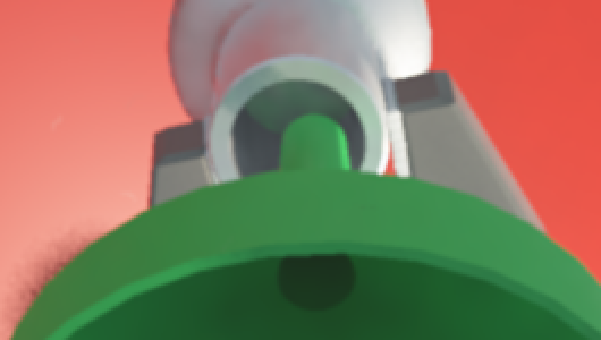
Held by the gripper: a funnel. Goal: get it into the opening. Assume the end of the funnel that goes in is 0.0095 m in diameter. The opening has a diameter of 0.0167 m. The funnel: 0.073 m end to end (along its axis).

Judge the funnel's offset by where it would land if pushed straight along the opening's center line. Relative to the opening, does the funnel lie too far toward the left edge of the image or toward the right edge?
It lies too far toward the right edge.
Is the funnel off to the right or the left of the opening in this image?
The right
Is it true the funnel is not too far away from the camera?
Yes
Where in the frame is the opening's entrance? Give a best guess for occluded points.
(297, 146)
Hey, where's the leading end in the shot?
(313, 145)
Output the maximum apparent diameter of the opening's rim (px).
137
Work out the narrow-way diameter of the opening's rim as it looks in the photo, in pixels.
129
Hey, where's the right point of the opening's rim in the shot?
(366, 145)
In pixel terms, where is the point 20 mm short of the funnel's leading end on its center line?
(315, 223)
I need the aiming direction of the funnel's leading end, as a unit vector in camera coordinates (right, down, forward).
[0.01, -0.63, 0.78]
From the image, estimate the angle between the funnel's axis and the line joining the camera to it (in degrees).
24
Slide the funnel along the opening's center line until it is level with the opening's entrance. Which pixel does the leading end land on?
(313, 139)
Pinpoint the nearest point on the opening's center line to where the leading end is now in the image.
(297, 151)
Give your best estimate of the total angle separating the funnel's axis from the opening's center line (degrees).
0
